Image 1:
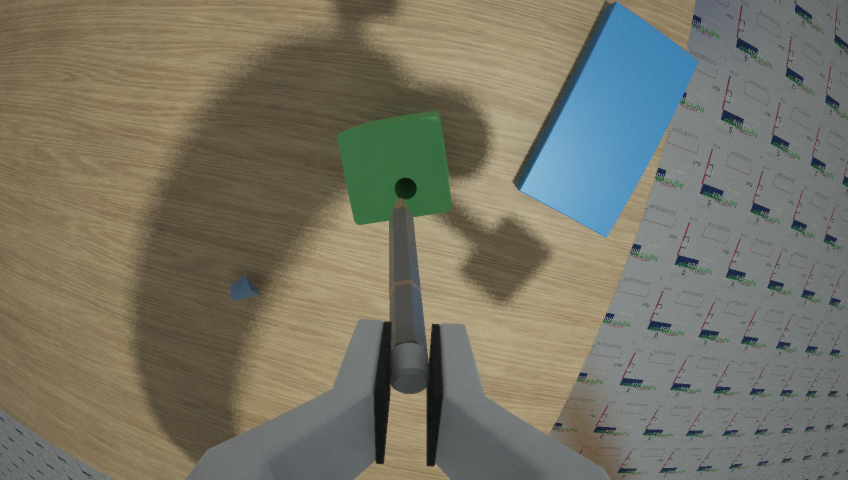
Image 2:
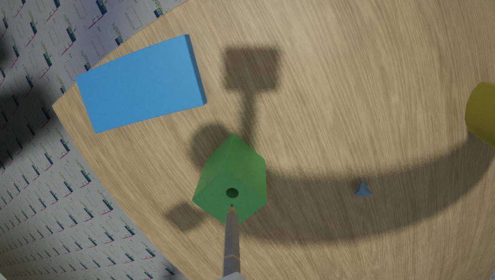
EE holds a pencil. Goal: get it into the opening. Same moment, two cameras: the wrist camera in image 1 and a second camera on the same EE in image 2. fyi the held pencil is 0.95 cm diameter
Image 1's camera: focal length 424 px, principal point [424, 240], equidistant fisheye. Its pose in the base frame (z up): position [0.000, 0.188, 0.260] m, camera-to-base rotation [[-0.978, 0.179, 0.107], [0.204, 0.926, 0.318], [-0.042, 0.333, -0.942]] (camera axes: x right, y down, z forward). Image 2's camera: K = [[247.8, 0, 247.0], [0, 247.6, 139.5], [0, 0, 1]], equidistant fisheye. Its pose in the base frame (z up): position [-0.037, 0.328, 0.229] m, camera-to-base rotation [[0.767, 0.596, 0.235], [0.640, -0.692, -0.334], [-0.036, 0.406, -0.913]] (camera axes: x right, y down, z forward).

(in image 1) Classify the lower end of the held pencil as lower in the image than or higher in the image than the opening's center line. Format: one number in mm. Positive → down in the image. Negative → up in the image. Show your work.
Leading end at [399, 196], opening at [405, 188]
Gap along the axis ≈ 13.9 mm
Pushed straight in, it lands at [402, 189]
Its miss has a component of 0.4 px down in the image
Scale that way ≈ 2.12 px/mm
Offset = 0.4 / 2.12 = 0.2 mm
Answer: 0.2

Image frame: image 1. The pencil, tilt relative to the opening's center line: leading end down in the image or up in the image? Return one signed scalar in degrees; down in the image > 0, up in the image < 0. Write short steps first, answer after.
Leading end at [399, 196]
50 mm back along its center line: [403, 261]
If it were straight, that would be at [384, 233]
The difference has a component of 29.1 px down in the image
At about 2.92 px/mm, that's 29.1 / 2.92 = 10.0 mm
Its tail end leans asin(10.0 / 50) = 12° that way, so its leading end points up in the image
Answer: -12

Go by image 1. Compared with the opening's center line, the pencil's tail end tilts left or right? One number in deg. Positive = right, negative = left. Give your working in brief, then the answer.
Leading end at [399, 196]
50 mm back along its center line: [403, 261]
If it were straight, that would be at [384, 233]
The difference has a component of 17.3 px right
At about 3.09 px/mm, that's 17.3 / 3.09 = 5.6 mm
Its tail end leans asin(5.6 / 50) = 6° that way, so its leading end points left
Answer: 6
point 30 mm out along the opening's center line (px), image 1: [399, 205]
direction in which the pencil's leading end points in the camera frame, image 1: [-0.07, -0.51, 0.85]
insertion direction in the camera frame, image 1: [0.04, -0.33, 0.94]
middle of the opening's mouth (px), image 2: [232, 193]
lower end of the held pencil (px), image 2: [231, 204]
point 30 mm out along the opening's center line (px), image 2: [228, 218]
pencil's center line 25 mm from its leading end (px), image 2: [231, 221]
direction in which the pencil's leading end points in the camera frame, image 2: [-0.05, -0.20, 0.98]
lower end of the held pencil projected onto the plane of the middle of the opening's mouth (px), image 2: [233, 194]
